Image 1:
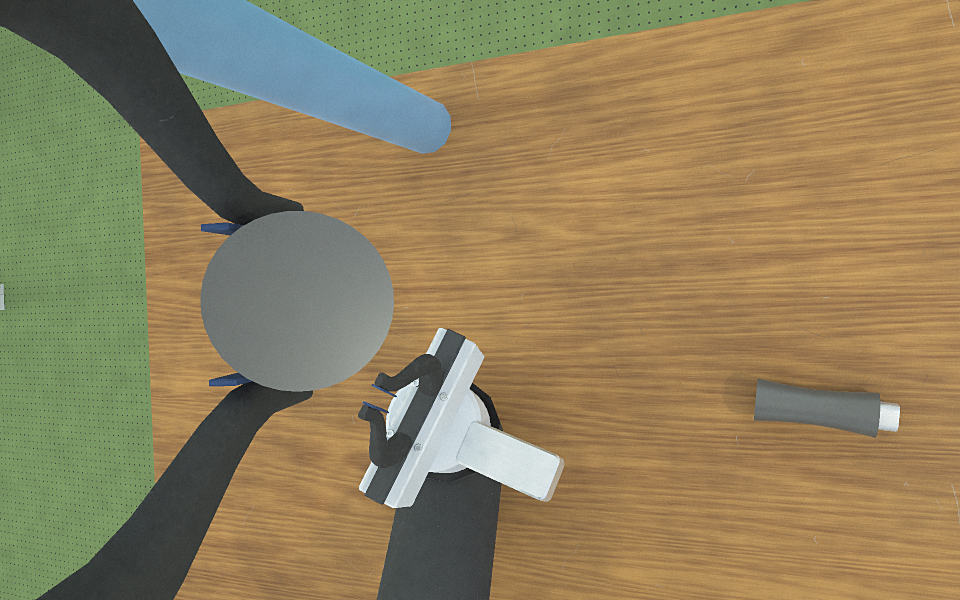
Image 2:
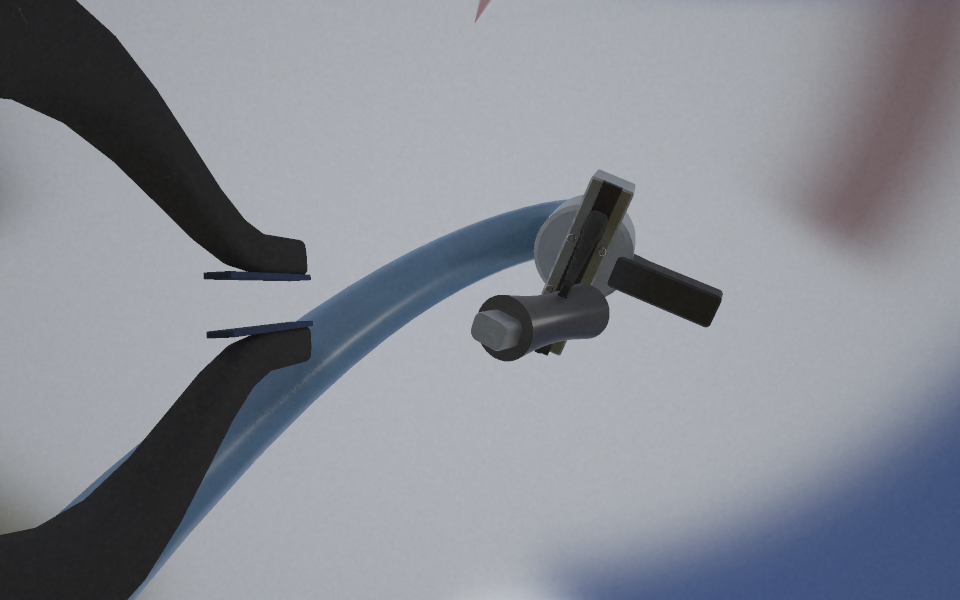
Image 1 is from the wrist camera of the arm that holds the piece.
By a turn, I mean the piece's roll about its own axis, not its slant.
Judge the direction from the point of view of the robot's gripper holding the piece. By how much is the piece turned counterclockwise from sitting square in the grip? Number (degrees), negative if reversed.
-6
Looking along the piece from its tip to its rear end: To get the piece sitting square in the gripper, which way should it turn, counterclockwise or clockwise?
Clockwise
